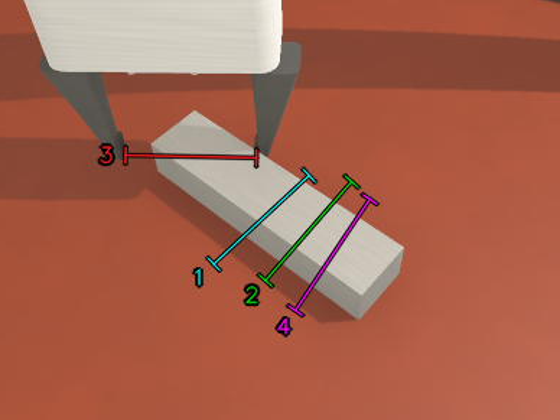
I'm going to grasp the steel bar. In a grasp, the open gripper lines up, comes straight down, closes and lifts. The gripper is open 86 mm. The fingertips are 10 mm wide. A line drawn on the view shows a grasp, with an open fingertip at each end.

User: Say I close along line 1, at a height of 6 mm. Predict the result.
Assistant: It's held firmly, and lifts cleanly.
